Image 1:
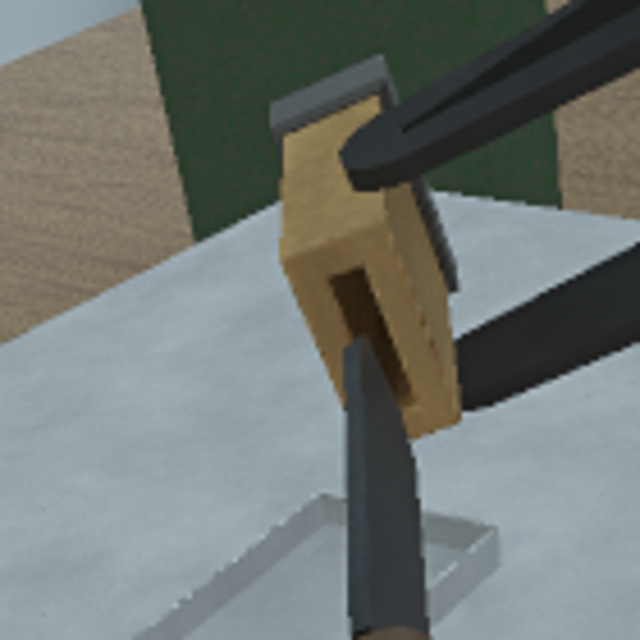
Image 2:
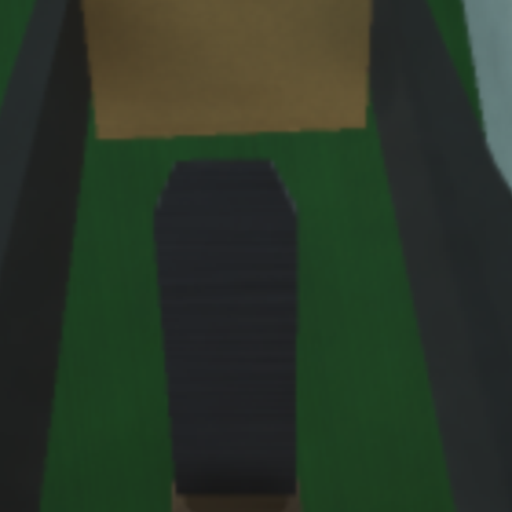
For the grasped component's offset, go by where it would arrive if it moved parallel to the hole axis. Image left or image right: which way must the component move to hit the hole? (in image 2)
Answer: Image right
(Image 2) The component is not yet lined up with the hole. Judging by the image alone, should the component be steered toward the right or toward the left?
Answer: Toward the right
